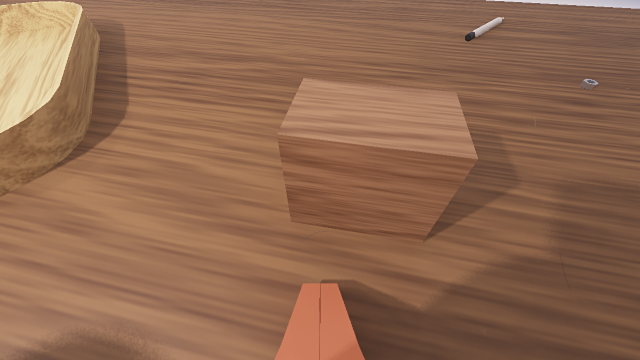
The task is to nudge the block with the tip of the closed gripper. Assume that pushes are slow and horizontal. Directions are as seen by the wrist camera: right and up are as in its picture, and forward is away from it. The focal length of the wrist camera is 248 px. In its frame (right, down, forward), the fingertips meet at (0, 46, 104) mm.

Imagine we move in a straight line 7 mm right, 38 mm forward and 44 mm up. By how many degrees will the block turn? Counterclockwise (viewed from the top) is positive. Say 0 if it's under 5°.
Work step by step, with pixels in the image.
The push goes from (320, 290) to (332, 184).
In the image, it goes mostly up.
The center of mass is at (364, 163). Projected to the push's height, it's at (358, 194).
The push's line passes left of the center of mass.
Pushing up, left of the center of mass, turns it clockwise.
Answer: -27
